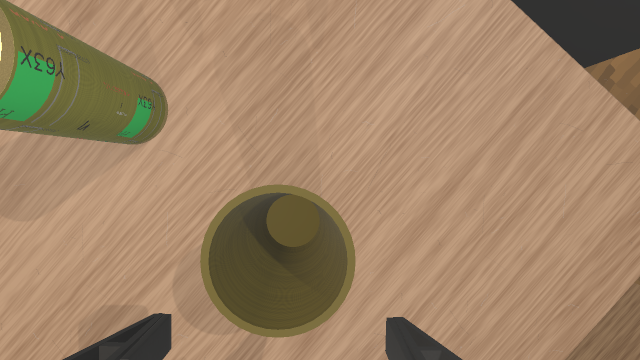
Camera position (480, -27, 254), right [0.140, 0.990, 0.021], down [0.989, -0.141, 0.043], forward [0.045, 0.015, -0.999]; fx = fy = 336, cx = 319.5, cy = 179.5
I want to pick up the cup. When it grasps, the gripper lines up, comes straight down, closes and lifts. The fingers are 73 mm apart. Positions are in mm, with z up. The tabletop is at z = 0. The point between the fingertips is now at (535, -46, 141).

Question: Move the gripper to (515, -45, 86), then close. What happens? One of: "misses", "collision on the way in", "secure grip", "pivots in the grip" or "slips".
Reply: secure grip

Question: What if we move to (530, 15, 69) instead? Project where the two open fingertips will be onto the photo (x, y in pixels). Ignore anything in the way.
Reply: (335, 242) and (464, 245)

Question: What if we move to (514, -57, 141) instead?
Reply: (129, 275) and (345, 278)
